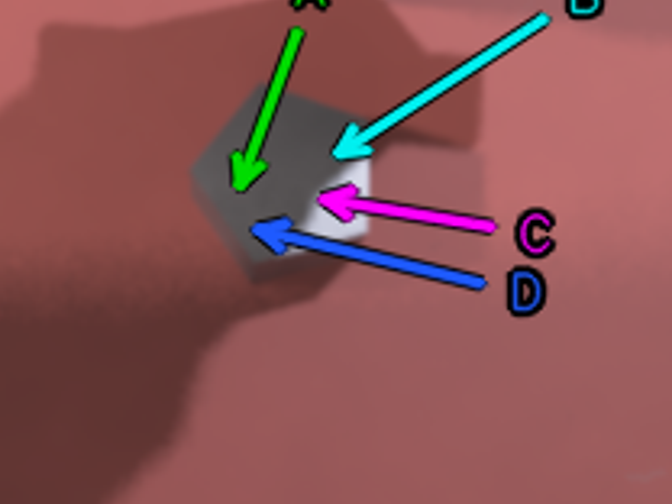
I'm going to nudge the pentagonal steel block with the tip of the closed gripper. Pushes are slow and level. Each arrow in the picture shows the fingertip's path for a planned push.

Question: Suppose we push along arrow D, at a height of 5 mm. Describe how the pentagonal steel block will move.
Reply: It slides, and turns clockwise by about 65° (seen from above).
